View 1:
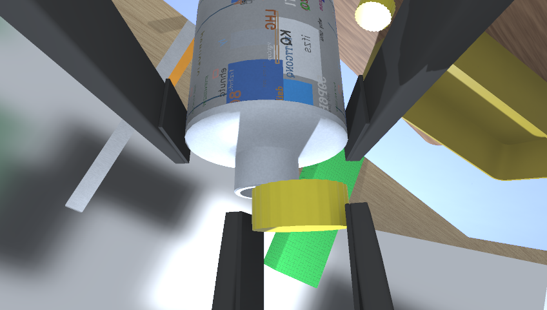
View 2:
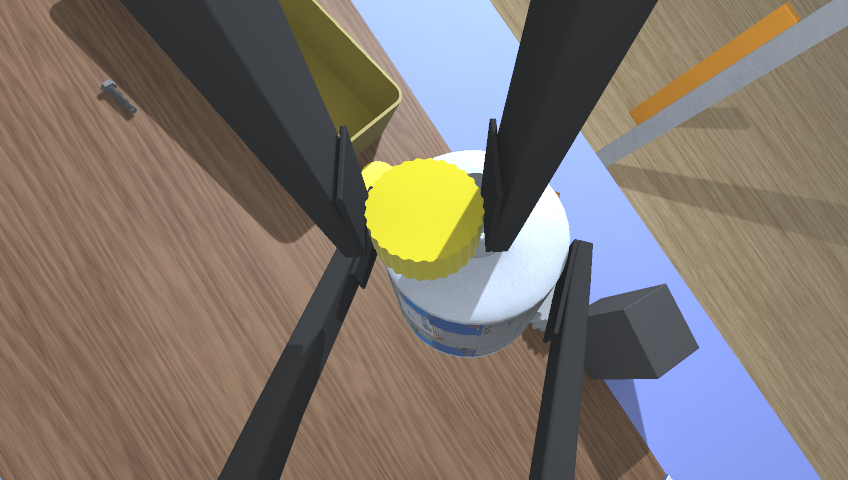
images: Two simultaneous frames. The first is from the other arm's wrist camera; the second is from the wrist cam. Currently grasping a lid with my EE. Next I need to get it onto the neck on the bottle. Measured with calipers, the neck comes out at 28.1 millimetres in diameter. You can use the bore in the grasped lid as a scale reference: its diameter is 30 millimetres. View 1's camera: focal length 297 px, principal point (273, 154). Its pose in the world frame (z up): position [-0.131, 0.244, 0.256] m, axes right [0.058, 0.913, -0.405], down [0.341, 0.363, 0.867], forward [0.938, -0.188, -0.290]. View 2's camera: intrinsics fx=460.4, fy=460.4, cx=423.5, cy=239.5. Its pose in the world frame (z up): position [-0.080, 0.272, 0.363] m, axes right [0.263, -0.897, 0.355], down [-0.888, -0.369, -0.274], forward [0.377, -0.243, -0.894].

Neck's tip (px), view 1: (266, 193)
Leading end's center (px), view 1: (299, 189)
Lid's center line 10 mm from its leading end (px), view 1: (300, 216)
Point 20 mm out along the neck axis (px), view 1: (267, 241)
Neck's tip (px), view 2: (476, 202)
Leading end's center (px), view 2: (426, 229)
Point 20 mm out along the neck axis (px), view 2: (480, 169)
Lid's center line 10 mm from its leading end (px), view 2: (424, 214)
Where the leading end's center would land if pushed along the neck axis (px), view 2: (426, 232)
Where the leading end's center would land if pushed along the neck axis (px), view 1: (298, 183)

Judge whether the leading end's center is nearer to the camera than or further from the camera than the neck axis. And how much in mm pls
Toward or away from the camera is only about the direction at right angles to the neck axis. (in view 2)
Nearer, 11.5 mm

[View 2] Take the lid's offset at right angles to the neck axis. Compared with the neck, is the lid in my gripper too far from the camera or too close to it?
It's too close to the camera.

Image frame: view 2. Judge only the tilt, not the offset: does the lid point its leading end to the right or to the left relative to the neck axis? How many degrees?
0°

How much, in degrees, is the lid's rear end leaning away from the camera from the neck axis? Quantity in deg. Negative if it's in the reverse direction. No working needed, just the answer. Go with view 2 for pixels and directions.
3

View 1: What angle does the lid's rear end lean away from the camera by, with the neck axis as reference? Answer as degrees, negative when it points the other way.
2

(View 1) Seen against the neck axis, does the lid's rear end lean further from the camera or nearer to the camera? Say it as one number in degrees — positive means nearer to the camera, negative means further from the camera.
-2
